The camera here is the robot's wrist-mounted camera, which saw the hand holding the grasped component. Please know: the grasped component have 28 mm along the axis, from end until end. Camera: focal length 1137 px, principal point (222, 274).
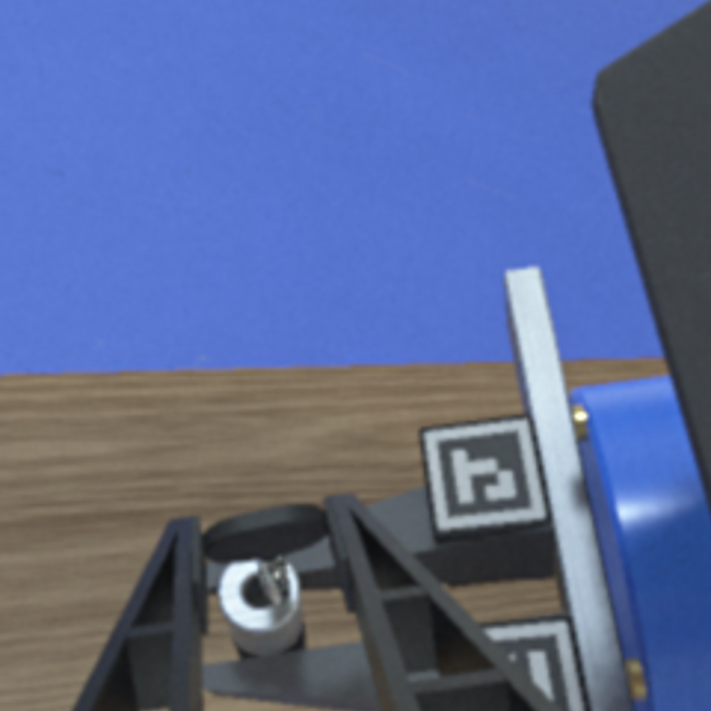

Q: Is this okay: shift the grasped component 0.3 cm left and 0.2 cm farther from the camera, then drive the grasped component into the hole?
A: Yes. It's already straight, so go ahead.
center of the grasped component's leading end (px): (278, 591)
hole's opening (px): (258, 590)
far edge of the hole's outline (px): (255, 573)
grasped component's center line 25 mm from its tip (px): (263, 528)
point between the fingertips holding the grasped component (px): (264, 531)
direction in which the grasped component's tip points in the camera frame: [0.11, 0.54, 0.84]
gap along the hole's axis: 0.3 cm
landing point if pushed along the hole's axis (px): (279, 597)
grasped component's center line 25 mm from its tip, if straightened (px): (266, 528)
